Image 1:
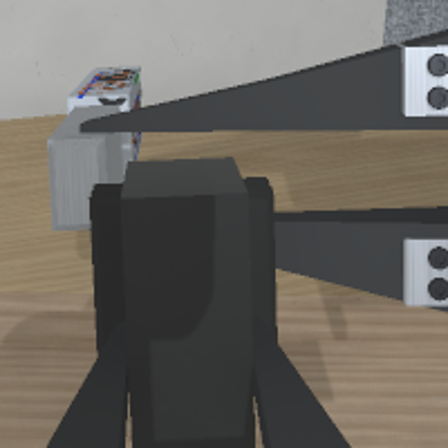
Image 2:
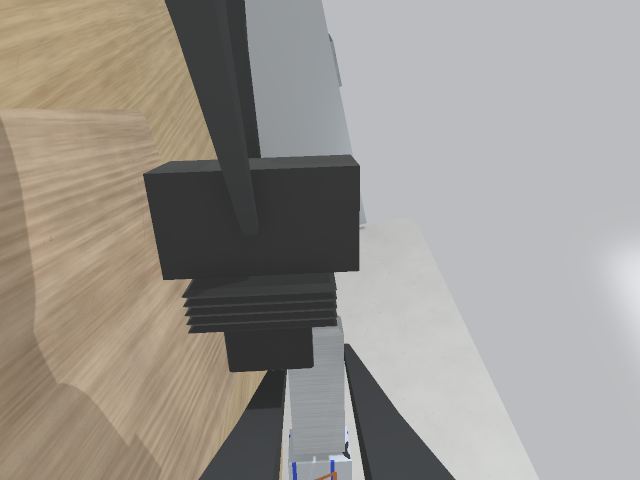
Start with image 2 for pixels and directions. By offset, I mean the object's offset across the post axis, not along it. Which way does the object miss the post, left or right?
left
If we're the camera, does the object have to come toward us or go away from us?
away from us
